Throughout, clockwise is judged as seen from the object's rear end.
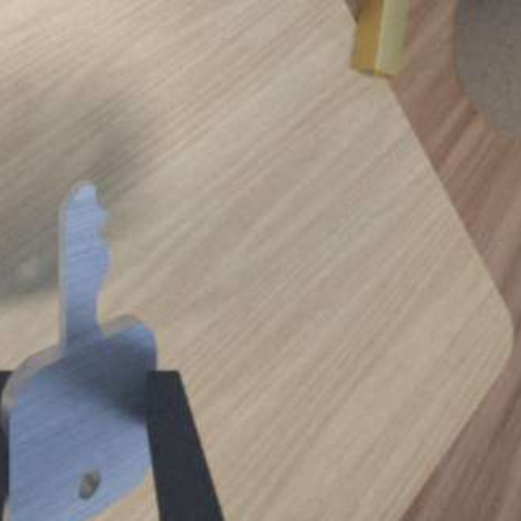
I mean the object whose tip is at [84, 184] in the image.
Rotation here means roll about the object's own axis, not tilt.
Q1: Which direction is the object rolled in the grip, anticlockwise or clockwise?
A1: clockwise
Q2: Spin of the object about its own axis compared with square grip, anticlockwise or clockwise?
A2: clockwise
